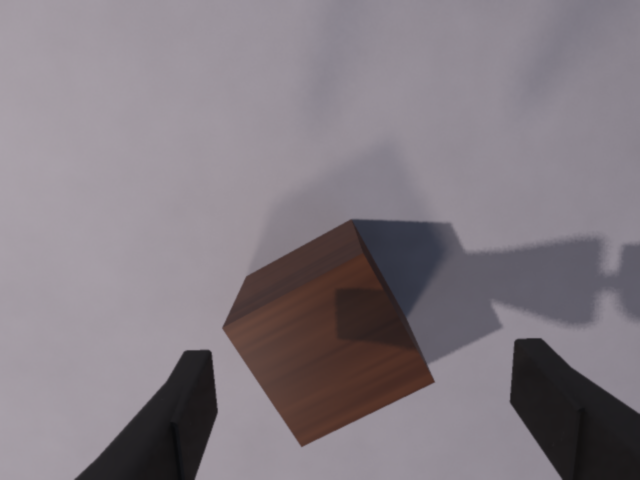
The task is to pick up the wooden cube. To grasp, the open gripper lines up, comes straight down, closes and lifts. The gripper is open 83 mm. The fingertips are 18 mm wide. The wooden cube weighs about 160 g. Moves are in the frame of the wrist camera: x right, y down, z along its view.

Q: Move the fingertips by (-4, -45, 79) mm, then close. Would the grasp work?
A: No.

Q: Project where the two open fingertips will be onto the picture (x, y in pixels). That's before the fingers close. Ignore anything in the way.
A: (246, 228) and (429, 221)

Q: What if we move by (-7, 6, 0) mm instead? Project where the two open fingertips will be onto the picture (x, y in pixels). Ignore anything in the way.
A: (190, 403) and (485, 393)

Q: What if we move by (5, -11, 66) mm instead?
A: (262, 308) and (459, 301)

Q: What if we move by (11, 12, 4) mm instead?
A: (254, 418) and (542, 409)

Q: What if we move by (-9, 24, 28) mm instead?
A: (208, 428) and (451, 420)
